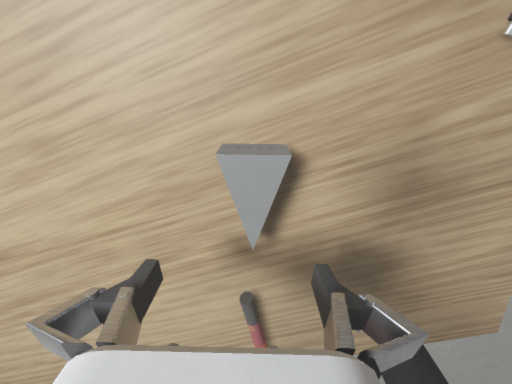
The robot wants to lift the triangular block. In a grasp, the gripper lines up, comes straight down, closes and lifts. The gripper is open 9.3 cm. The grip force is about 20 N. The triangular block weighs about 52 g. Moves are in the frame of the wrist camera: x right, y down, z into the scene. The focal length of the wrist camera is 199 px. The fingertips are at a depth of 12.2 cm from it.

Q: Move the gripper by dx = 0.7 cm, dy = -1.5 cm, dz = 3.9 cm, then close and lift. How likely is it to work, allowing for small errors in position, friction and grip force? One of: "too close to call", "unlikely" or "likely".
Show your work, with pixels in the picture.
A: Open fingertips: (192, 232) and (307, 236)
Their height above the table: 2.6 cm
Way in: clear.
The fingers overlap it by 0.3 cm from their tips.
Width at the pads: 1.2 cm
Once gripped, the pads press on it about 15° from head-on.
Weight: about 52 g
Center of mass: (253, 183), 3.9 cm horizontally from the middle of where it's gripped
The pads can hold that.
Answer: likely

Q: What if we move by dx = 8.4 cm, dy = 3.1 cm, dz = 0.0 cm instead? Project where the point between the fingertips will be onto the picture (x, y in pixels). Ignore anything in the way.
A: (374, 322)

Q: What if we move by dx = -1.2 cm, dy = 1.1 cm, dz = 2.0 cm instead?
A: (223, 275)

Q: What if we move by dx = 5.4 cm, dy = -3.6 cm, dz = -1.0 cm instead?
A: (330, 214)

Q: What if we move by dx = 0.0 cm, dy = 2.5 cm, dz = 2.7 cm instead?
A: (240, 290)

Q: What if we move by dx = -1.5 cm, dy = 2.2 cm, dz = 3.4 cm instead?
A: (221, 281)

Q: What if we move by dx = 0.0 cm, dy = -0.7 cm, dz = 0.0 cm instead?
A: (237, 261)

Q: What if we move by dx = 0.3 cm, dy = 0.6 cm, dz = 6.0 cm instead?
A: (247, 251)

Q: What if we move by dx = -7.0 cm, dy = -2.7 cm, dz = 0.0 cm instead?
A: (122, 227)
